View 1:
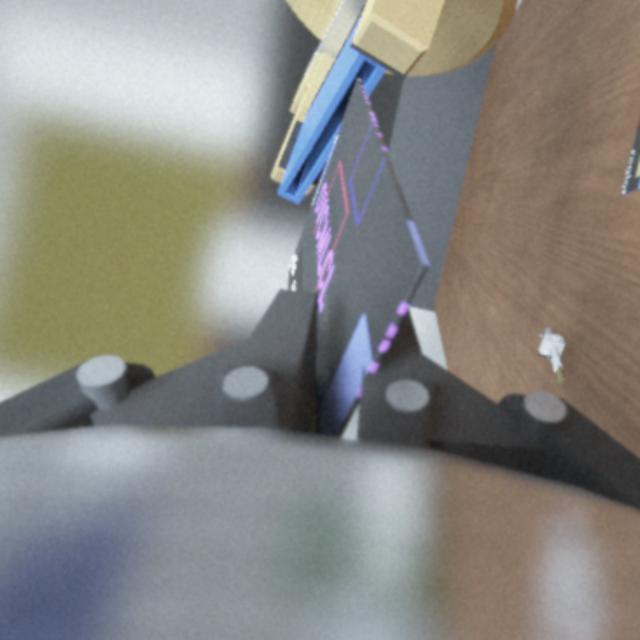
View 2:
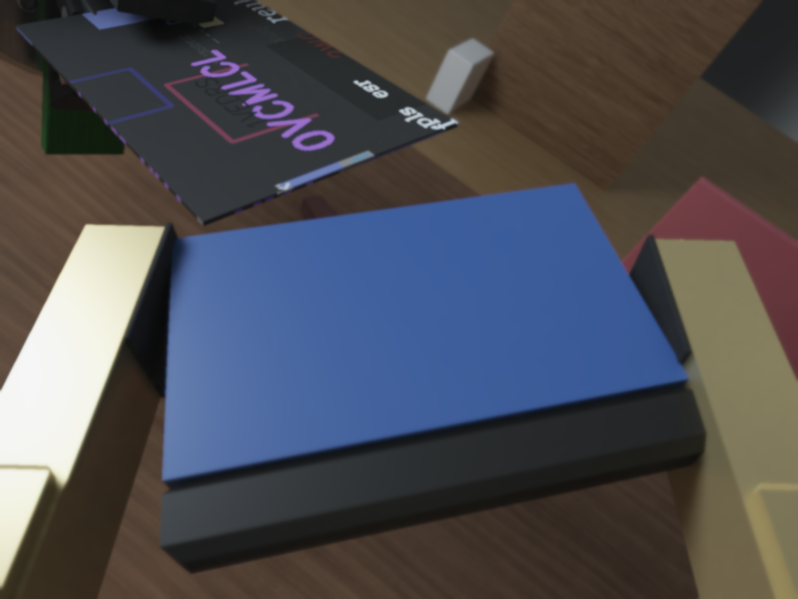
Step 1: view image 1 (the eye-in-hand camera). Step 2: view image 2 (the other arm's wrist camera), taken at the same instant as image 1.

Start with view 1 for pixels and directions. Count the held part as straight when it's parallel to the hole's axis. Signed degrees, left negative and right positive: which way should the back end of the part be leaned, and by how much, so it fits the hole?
-8°
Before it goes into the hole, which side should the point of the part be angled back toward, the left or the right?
It should be angled back toward the right.
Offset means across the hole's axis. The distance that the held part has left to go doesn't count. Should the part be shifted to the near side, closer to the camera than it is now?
No
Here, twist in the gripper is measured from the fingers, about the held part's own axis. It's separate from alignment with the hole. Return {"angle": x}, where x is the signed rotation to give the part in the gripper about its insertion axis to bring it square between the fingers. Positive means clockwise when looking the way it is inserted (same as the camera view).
{"angle": -17}
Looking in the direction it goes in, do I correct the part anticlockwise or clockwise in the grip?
anticlockwise
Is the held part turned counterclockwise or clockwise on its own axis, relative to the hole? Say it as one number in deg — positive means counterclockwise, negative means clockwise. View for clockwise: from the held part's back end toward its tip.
7
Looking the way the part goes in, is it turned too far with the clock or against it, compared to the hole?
Against it
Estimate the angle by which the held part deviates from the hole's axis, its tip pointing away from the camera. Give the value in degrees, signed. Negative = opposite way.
28
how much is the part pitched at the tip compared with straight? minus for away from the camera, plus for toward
-28°
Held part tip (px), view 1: [321, 182]
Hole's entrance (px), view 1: [324, 139]
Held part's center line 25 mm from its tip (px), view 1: [324, 226]
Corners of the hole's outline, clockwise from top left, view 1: [365, 61], [376, 68], [294, 197], [285, 193]
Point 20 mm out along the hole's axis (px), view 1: [307, 193]
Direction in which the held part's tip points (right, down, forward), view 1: [-0.13, -0.57, 0.81]
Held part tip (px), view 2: [348, 168]
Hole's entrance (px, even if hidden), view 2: [384, 227]
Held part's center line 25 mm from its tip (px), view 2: [270, 108]
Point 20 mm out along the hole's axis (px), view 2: [362, 146]
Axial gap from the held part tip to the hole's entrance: 17 mm
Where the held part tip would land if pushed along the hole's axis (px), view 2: [365, 239]
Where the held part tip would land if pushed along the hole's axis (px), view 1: [335, 136]
